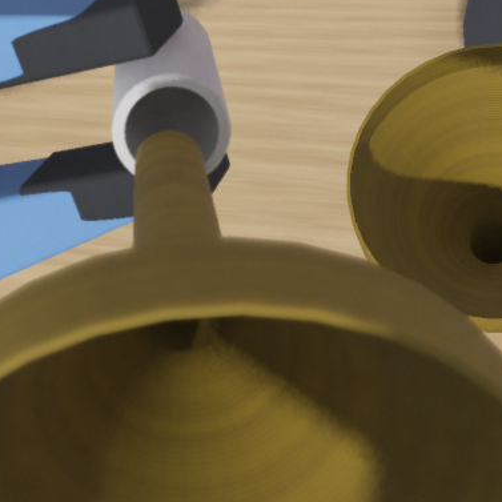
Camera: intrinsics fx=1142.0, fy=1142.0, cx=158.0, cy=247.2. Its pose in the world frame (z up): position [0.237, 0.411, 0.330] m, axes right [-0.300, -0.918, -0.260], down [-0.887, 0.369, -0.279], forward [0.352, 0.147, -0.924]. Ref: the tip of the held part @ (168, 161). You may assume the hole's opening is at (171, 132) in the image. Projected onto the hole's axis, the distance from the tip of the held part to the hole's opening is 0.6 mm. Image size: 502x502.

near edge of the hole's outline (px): (167, 86)
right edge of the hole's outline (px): (218, 127)
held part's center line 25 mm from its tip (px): (177, 241)
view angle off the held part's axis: 25°
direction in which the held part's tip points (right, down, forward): [-0.04, -0.49, 0.87]
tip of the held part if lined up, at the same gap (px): (171, 133)
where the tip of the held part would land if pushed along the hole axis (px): (168, 160)
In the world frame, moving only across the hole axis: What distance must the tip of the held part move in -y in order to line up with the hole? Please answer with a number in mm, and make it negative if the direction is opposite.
2
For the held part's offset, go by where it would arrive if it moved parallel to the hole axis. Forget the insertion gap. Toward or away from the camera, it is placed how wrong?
Too far away from the camera
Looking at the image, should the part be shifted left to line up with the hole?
No
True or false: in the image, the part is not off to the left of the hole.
False
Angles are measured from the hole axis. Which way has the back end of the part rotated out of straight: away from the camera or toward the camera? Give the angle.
Away from the camera, 5°
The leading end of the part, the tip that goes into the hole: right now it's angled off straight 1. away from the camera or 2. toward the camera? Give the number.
2
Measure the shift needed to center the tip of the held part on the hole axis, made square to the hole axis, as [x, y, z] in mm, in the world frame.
[2.9, -2.2, 2.8]
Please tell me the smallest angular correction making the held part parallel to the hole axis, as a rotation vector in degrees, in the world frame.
[1, 5, 1]
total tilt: 5°
